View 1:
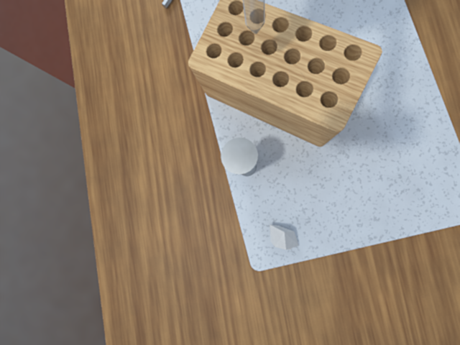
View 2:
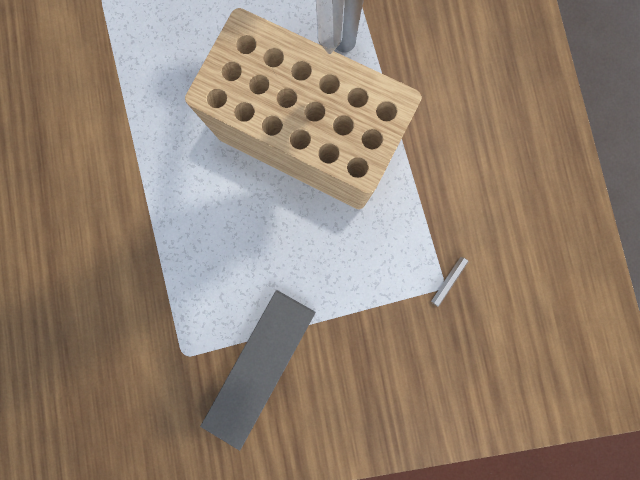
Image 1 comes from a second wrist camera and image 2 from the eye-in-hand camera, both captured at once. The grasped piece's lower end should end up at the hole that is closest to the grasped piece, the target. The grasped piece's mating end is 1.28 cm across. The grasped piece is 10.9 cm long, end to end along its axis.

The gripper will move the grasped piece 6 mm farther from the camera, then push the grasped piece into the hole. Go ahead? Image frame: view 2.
Yes. It's already straight, so go ahead.
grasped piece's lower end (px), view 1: (255, 31)
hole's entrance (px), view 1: (257, 69)
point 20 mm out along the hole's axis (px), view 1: (257, 56)
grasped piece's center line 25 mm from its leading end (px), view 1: (254, 5)
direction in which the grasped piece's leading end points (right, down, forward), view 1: [0.14, 0.08, 0.99]
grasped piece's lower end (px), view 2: (329, 51)
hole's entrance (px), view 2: (329, 83)
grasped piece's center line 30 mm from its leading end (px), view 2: (330, 7)
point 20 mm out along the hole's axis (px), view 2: (329, 65)
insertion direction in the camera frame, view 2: [0.03, 0.08, 1.00]
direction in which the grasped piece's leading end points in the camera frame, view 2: [0.03, 0.08, 1.00]
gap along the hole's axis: 41 mm
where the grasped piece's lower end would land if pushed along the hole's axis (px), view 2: (329, 91)
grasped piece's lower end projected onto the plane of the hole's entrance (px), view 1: (257, 62)
